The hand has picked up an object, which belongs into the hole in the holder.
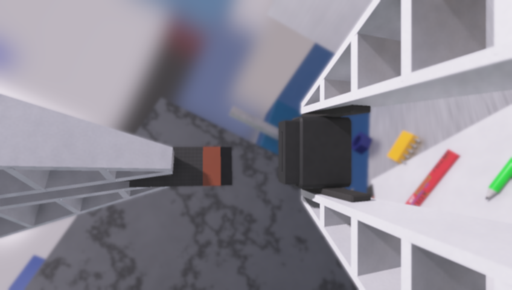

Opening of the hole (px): (281, 152)
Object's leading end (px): (232, 165)
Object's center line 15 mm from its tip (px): (188, 166)
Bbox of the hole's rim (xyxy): [281, 132, 282, 172]
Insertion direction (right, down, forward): [0.98, 0.00, 0.18]
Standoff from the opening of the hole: 17.6 mm
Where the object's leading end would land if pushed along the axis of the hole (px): (281, 165)
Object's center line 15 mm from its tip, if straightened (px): (188, 166)

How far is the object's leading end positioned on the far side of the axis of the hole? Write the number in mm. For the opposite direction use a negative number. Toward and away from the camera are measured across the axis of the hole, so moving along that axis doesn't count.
1.0

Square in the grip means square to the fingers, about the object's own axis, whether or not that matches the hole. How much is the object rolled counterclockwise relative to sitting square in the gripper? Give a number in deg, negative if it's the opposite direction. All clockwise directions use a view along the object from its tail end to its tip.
-14

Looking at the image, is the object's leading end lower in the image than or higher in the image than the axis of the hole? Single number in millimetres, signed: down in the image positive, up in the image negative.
4.7

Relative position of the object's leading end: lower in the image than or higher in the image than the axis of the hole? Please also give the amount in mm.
Lower, 4.7 mm

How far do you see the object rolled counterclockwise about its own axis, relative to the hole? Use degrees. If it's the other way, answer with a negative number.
14

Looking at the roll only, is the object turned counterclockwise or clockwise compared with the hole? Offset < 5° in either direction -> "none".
Counterclockwise
